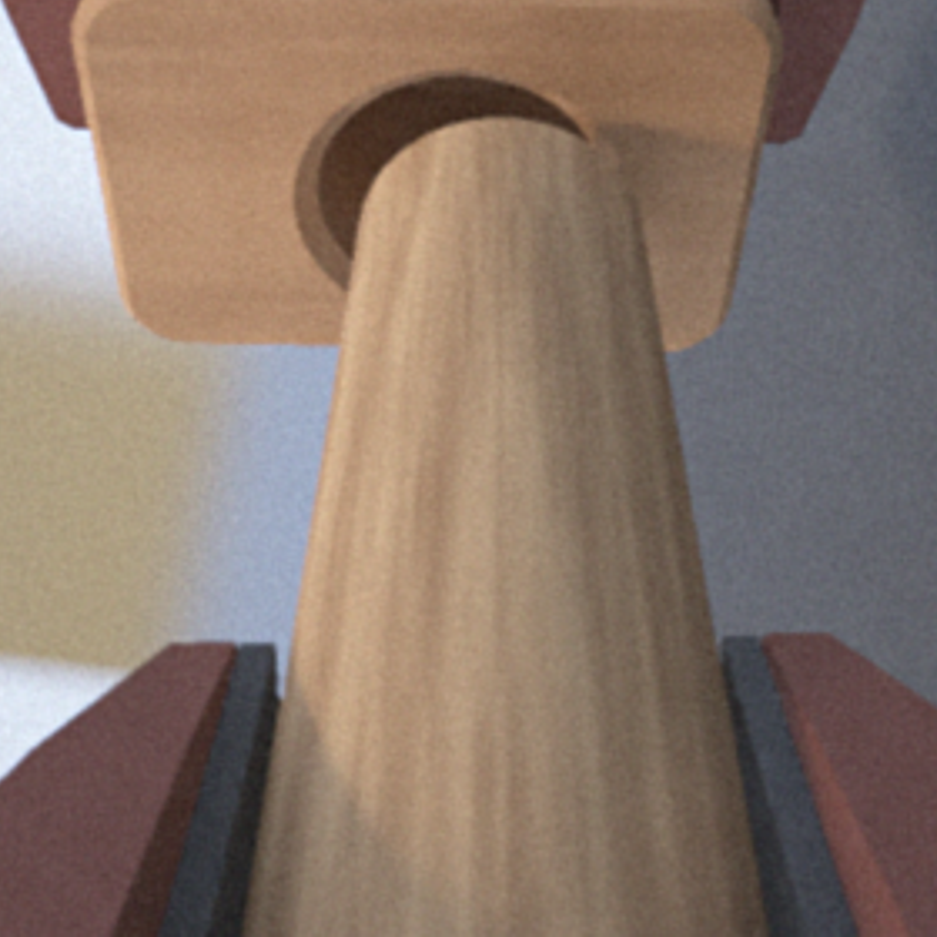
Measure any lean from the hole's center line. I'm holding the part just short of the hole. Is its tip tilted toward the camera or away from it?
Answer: Away from the camera.

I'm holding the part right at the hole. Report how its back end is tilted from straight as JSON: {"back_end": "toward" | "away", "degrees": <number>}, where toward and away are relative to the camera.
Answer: {"back_end": "toward", "degrees": 6}

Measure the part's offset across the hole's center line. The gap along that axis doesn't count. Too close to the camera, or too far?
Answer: Too close.

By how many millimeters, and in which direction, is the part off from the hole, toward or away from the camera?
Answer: 0.9 mm toward the camera

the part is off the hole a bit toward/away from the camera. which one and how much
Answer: toward, 0.9 mm

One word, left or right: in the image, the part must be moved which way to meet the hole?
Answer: left

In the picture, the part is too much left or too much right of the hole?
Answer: Too much right

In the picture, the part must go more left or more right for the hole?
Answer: More left
